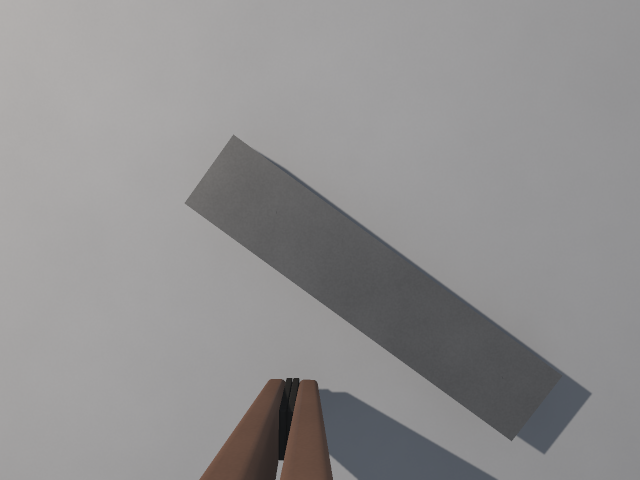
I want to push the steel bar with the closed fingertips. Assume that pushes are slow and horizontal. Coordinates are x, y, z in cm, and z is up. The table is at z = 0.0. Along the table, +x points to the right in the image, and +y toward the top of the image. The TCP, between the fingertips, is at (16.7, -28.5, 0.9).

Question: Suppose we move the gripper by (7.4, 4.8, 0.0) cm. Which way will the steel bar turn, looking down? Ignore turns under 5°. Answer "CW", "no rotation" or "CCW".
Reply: CCW
